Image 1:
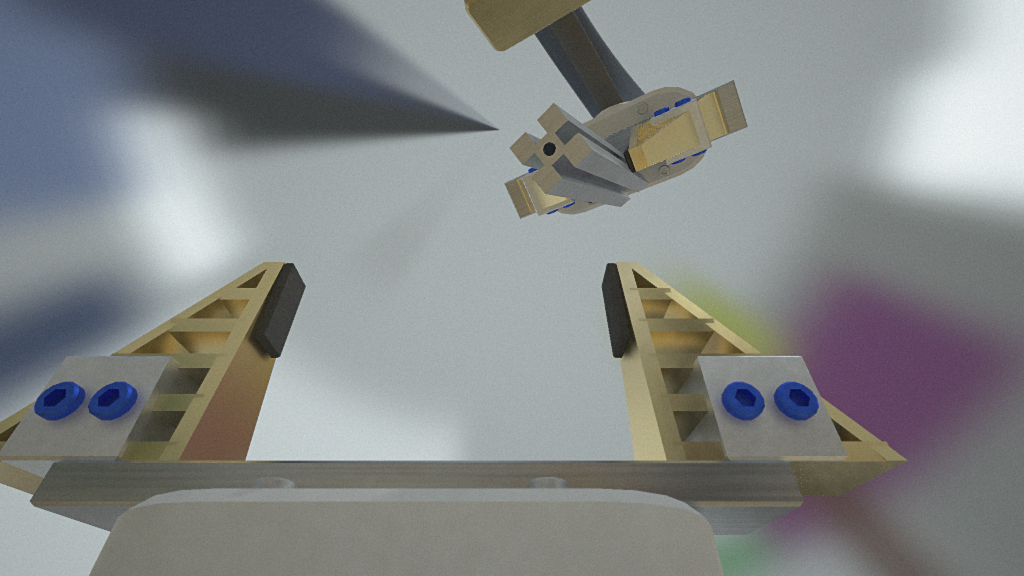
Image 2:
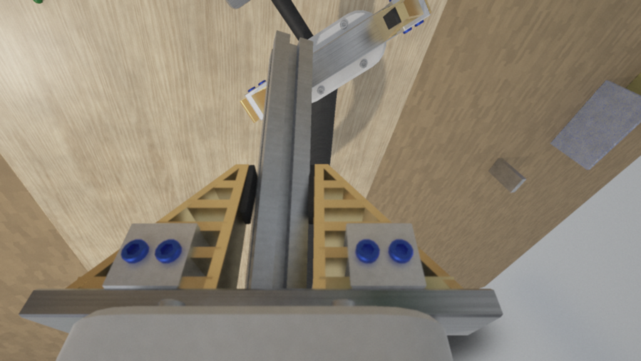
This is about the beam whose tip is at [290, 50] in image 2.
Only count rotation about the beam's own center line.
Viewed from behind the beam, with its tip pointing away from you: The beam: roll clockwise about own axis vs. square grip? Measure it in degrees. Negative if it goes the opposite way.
20

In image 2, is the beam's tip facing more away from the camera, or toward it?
away
